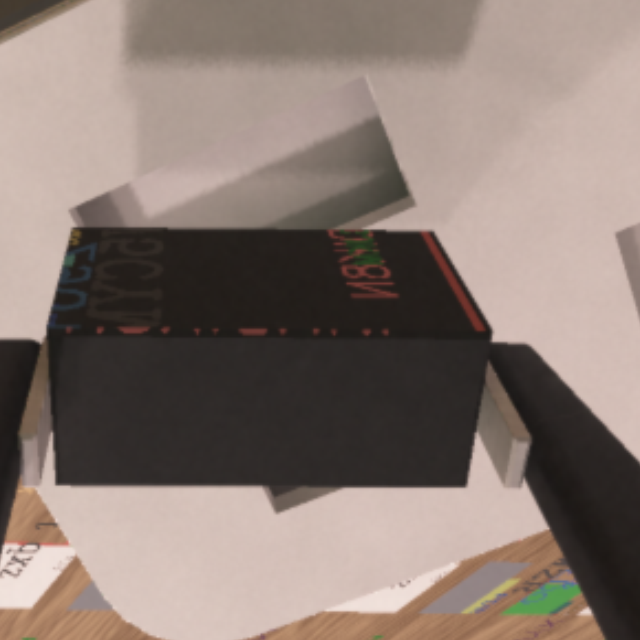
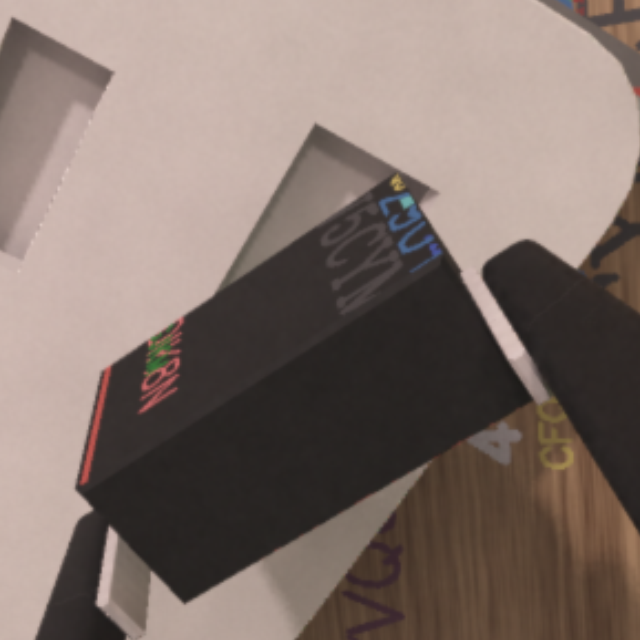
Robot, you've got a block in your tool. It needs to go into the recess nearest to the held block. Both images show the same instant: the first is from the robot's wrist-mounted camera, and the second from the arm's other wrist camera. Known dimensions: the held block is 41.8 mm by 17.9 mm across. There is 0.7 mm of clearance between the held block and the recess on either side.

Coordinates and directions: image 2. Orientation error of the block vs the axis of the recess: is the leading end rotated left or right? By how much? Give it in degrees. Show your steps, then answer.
Leading end at (285, 331)
20 mm back along its center line: (296, 412)
If it were straight, that would be at (300, 417)
The difference has a component of 2.5 px left
At about 9.8 px/mm, that's 2.5 / 9.8 = 0.3 mm
Its tail end leans asin(0.3 / 20) = 1° that way, so its leading end points right
So: right, 1 degree

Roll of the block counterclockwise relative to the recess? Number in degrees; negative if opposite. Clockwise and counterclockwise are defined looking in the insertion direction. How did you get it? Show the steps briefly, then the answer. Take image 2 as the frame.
Across its leading end, its midline runs from (151, 418) to (432, 235)
Matched to the recess, that would run from (205, 459) to (377, 185)
So it's rolled about 25° clockwise
So: -25

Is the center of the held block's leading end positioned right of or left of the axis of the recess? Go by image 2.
left

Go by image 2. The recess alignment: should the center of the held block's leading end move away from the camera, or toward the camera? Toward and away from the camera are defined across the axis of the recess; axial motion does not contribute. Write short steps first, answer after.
Image 2: leading end at (285, 331), recess at (293, 293)
Image 1: leading end at (249, 296), recess at (242, 207)
Let g be the gap along the axis, d the offset away from image 2's camera, and s the offset to the right in image 2
s ≈ -1.9 mm
In image 2 it looks 4.1 mm out along the axis: 0.42 g + 0.91 d + 0.01 s = 4.1
In image 1 it looks 10.6 mm out along the axis: 0.31 g - 0.76 d - 0.57 s = 10.6
Solving: g = 19.6 mm, d = -4.5 mm
So: away

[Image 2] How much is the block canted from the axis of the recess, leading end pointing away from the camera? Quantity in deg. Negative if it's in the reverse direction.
2
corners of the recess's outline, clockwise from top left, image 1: (67, 209), (367, 73), (416, 205), (130, 327)
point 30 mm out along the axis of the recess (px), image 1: (258, 292)
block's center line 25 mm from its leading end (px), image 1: (265, 403)
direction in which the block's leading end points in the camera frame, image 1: [-0.02, -0.47, 0.88]
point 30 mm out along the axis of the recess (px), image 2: (316, 403)
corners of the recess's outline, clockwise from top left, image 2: (315, 122), (440, 192), (276, 439), (160, 386)
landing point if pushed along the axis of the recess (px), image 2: (274, 267)
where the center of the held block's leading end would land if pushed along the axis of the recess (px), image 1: (240, 241)
